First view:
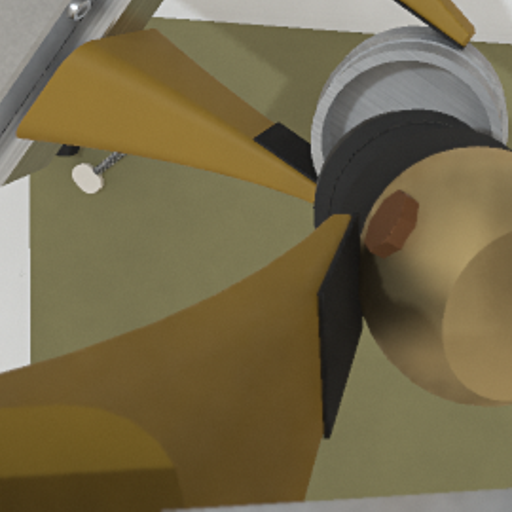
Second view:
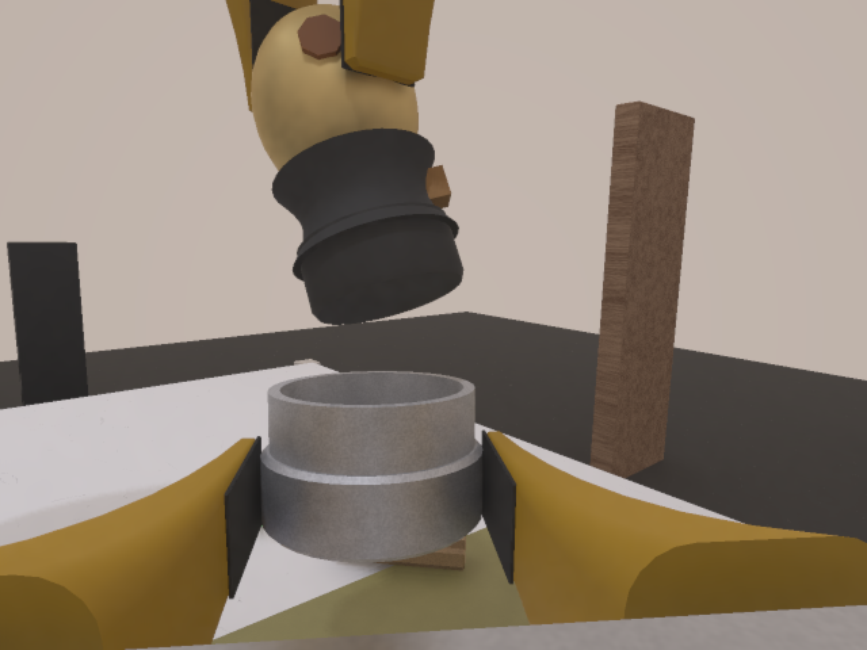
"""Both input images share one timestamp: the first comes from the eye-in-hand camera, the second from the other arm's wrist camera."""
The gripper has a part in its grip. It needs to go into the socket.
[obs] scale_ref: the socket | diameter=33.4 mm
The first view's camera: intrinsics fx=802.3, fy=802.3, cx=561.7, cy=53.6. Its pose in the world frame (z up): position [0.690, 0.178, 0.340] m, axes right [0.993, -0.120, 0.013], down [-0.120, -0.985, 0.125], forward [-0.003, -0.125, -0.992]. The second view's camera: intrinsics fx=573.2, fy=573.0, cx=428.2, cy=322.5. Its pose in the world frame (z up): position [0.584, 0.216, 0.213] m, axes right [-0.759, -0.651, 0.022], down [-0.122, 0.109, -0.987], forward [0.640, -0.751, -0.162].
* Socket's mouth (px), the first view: (407, 143)
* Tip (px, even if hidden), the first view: (397, 189)
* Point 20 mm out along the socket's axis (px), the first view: (397, 175)
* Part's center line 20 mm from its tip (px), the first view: (432, 222)
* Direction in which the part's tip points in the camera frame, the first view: [-0.46, -0.11, 0.88]
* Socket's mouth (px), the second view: (373, 386)
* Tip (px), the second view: (390, 300)
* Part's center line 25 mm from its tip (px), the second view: (356, 179)
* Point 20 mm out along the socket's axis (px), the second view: (372, 277)
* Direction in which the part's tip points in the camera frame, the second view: [0.28, 0.94, -0.18]
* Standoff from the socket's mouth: 0.016 m
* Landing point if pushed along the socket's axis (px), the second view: (391, 384)
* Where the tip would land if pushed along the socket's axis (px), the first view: (405, 162)
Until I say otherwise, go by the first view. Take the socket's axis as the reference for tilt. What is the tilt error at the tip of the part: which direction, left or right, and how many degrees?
Left, 20°
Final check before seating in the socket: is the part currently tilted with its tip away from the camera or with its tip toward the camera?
It is tilted with its tip 9° away from the camera.
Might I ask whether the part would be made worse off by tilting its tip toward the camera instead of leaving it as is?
No
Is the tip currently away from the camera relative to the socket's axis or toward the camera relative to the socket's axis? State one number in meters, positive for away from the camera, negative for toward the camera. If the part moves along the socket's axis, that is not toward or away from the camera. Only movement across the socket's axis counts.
0.004
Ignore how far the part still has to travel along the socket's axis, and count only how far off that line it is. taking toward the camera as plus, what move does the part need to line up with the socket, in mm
+4 mm
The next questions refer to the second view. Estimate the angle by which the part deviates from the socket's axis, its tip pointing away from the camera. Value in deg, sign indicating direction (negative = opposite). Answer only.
-16
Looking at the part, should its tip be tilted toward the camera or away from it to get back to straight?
away
